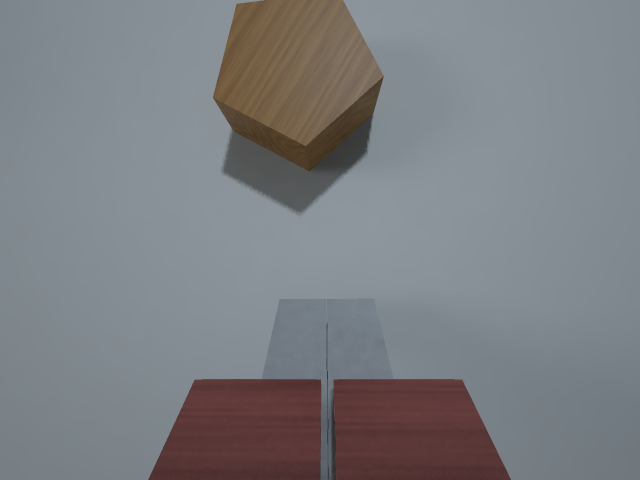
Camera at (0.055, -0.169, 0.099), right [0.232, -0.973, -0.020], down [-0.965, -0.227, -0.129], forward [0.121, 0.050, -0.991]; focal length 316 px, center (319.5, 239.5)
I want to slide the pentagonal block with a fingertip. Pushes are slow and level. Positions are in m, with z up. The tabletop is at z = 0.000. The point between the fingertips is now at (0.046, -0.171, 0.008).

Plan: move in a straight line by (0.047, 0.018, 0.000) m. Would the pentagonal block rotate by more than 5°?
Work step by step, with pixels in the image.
The push goes from (326, 312) to (306, 144).
In the image, it goes mostly up.
The center of mass is at (298, 83).
The push's line passes through the center of mass.
Pushing up, through the center of mass, slides it with almost no turn.
Answer: No.

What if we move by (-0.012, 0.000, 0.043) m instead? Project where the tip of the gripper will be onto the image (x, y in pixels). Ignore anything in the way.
(307, 426)

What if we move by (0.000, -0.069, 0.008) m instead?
(598, 382)
